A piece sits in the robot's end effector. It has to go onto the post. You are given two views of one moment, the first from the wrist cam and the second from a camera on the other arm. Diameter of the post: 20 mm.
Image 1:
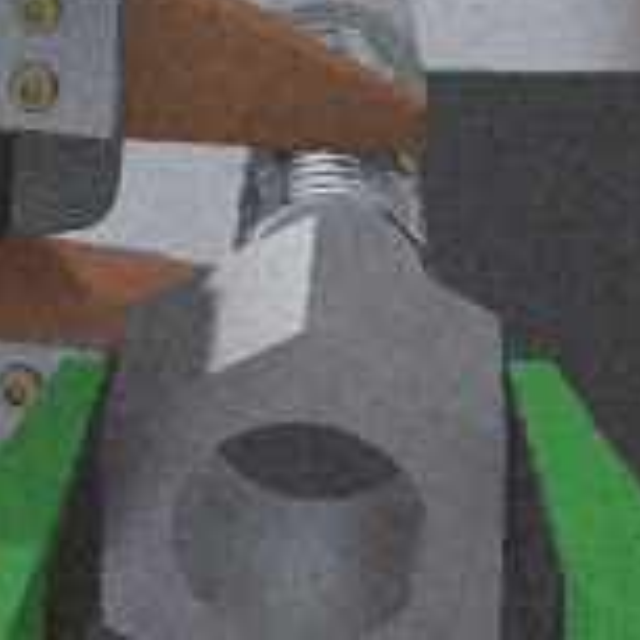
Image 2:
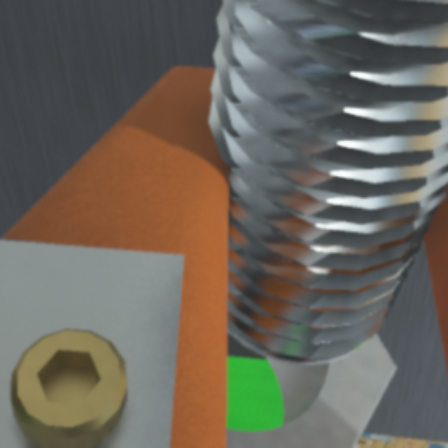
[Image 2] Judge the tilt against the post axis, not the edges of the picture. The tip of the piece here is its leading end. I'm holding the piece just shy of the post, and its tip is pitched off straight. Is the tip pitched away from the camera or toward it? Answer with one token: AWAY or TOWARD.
AWAY
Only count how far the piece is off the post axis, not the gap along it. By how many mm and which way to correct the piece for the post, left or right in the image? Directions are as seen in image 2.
4 mm right
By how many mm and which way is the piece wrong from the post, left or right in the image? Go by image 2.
4 mm left
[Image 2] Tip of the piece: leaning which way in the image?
Right
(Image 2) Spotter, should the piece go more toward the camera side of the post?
No
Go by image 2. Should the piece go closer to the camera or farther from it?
Farther
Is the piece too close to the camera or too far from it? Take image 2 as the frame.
Too close
